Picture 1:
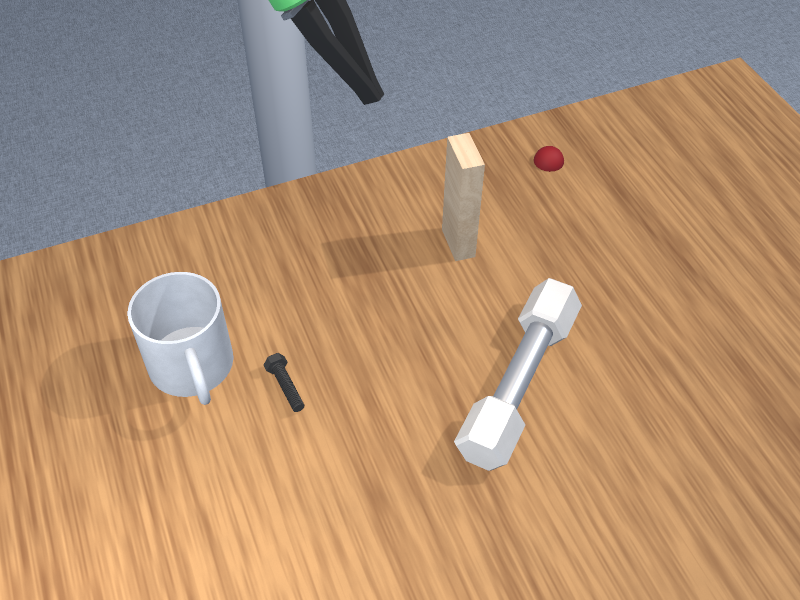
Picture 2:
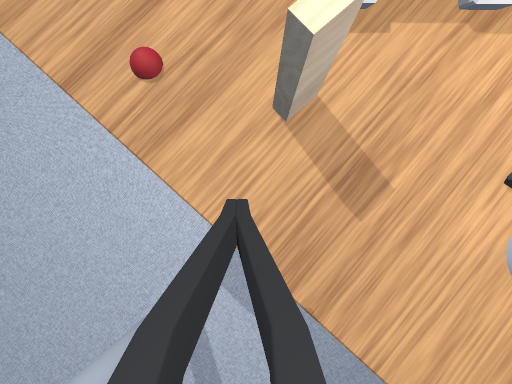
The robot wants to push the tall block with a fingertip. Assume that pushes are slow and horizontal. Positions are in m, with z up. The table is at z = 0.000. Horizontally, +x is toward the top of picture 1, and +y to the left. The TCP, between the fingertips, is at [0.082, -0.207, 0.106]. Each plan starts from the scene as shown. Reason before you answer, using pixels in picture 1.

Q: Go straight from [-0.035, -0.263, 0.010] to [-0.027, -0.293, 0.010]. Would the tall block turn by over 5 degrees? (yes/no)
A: Center of mass: [461, 199]
Path: [427, 246] to [456, 240]
Looking along the push, its line passes 0.005 m right of the center of mass.
Pushing on the right turns it counterclockwise.
Answer: yes

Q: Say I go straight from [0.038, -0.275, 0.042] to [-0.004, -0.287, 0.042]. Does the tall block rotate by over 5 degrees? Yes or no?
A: Center of mass: [461, 199]
Path: [439, 175] to [451, 203]
Looking along the push, its line passes 0.003 m right of the center of mass.
That leaves almost no lever to turn it.
Answer: No

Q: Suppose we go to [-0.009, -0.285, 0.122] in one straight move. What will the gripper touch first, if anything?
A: Path of the gripper's tip: [374, 99] to [453, 148]
Height above the table: 0.106 m to 0.122 m
After 0.102 m, a finger hits the tall block at [447, 140].
Answer: The tall block
